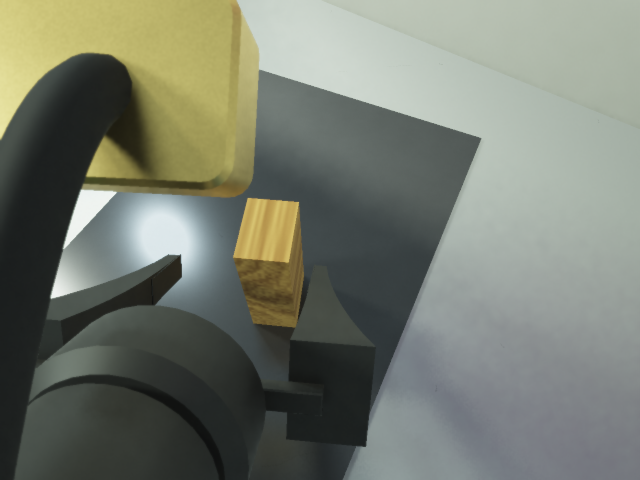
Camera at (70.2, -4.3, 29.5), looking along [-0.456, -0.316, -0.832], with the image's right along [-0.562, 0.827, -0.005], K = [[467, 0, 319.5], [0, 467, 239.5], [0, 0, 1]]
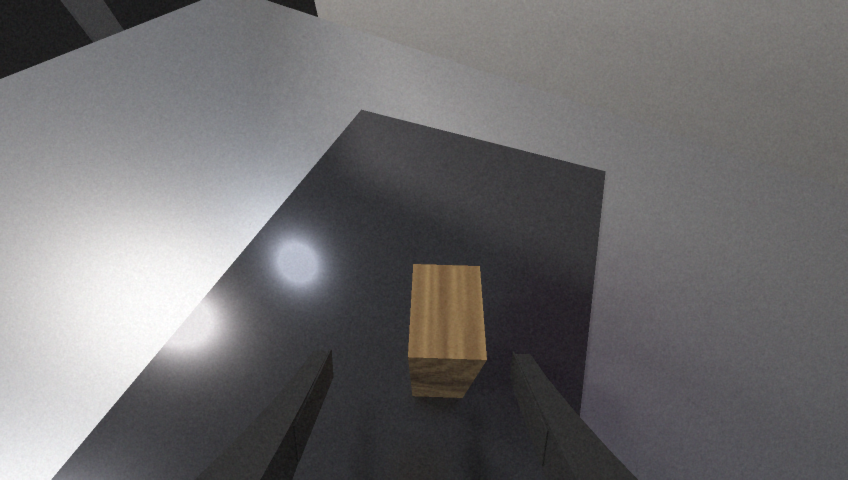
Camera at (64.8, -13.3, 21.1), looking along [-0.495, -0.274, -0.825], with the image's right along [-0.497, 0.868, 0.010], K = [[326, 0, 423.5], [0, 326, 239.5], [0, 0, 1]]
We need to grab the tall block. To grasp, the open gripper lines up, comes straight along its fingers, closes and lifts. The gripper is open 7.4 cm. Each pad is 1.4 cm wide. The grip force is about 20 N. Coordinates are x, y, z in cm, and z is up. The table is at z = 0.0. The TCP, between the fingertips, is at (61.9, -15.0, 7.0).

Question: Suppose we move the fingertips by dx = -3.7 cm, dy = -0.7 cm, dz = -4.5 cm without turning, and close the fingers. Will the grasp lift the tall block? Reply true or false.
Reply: true

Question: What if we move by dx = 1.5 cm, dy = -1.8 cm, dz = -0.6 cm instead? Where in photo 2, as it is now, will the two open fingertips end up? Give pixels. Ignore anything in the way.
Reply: (279, 375) and (453, 378)

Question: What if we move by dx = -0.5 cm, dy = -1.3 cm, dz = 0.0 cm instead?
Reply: (316, 336) and (486, 339)

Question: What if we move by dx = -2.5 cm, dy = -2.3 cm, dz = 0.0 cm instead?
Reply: (326, 290) and (483, 293)

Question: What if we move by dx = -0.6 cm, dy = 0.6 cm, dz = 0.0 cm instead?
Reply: (352, 357) and (528, 360)
